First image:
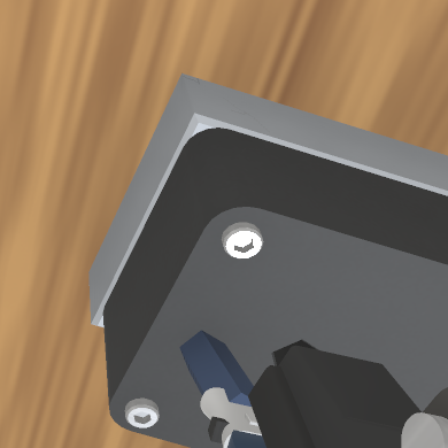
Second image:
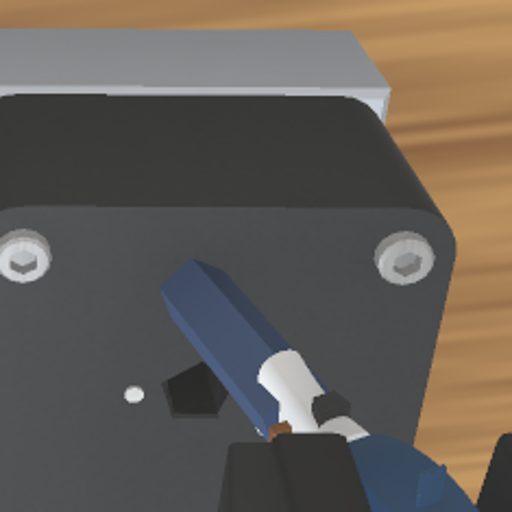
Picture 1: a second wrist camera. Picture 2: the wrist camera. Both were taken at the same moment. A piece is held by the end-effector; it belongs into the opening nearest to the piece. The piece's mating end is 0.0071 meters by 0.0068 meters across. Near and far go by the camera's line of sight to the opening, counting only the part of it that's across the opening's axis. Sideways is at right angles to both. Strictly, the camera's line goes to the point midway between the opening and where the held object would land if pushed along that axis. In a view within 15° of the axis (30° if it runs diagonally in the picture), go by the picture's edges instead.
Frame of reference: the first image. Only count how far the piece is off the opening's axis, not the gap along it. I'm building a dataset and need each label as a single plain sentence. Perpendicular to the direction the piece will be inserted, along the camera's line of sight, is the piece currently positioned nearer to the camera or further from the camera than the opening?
It is positioned nearer to the camera.

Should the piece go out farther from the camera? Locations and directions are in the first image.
Yes
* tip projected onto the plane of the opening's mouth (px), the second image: (187, 278)

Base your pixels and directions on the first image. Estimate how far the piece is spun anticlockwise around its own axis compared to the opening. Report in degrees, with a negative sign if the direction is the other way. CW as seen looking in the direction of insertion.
4.0

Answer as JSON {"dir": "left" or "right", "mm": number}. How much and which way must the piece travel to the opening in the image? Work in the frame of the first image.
{"dir": "right", "mm": 13.7}

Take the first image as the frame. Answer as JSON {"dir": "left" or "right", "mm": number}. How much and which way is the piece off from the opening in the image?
{"dir": "left", "mm": 13.7}
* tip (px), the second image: (189, 286)
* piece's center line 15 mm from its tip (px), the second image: (272, 386)
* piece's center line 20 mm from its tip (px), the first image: (245, 423)
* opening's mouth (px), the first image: (297, 360)

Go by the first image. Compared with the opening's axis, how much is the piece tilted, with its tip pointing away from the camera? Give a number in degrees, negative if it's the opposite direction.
15.8

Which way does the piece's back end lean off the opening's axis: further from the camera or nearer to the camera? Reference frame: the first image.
nearer
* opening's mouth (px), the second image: (199, 392)
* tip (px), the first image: (201, 351)
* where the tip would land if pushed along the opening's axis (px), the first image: (200, 345)
